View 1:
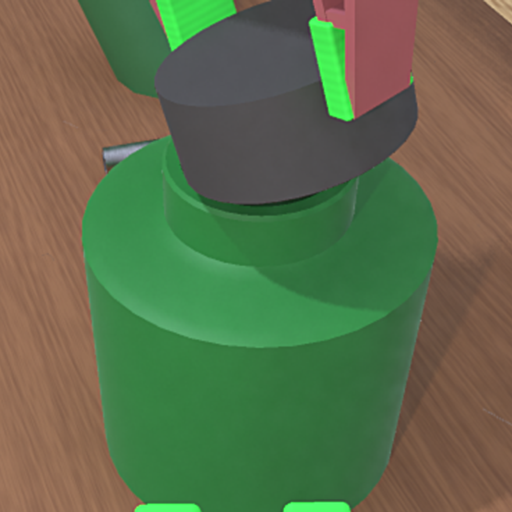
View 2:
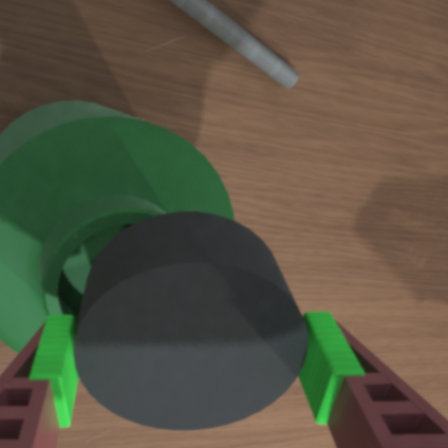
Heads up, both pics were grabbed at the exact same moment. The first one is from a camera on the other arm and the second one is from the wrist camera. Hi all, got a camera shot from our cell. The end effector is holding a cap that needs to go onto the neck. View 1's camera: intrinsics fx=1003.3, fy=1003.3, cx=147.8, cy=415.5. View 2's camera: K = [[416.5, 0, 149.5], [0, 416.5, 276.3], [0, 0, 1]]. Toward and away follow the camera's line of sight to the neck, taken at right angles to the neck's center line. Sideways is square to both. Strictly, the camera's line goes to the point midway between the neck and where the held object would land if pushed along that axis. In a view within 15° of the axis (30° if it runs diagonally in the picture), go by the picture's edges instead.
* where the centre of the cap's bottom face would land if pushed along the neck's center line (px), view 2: x=168, y=280
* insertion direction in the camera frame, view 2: [-0.29, -0.42, 0.86]

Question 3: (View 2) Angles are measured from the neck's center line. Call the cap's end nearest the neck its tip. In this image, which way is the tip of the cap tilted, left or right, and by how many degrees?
Right, 18 degrees

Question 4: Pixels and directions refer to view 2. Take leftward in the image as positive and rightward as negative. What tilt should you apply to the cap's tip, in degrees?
18°
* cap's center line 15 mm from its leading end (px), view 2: x=186, y=332
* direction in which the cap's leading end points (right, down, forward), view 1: [0.31, 0.73, 0.61]
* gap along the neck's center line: 13 mm

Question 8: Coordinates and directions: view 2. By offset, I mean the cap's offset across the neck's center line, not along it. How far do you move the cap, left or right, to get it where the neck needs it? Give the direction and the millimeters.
13 mm left

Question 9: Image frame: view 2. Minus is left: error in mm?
13 mm
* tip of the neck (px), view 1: x=260, y=155
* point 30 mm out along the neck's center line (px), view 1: x=265, y=53
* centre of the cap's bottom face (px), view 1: x=297, y=139
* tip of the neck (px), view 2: x=126, y=288
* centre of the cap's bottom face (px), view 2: x=182, y=299
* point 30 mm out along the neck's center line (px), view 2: x=153, y=339
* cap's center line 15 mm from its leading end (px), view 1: x=283, y=84
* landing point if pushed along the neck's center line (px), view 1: x=294, y=182
